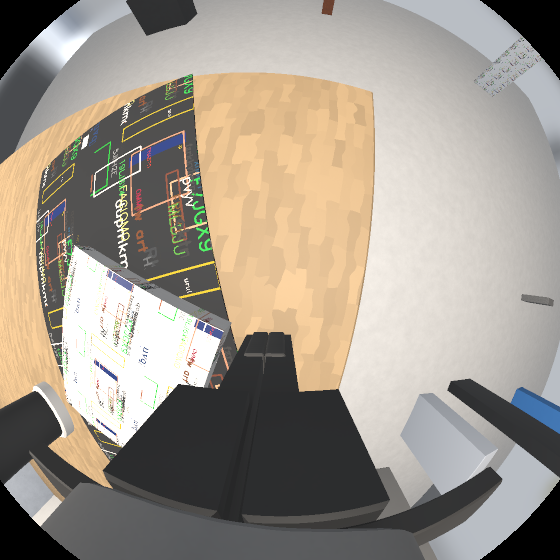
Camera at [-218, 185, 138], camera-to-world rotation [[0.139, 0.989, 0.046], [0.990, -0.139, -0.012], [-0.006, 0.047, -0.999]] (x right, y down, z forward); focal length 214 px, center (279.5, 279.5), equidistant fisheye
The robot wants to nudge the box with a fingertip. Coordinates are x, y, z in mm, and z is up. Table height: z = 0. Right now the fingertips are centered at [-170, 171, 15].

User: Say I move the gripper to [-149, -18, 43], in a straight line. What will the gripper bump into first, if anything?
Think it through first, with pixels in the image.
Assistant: Path of the gripper's tip: [269, 350] to [62, 384]
Height above the table: 15 mm to 43 mm
After 16 mm, a finger hits the box at [219, 342].
Answer: The box

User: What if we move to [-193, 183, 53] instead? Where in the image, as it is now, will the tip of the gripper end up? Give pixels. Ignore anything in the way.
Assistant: [285, 328]

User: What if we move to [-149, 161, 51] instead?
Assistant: [252, 415]
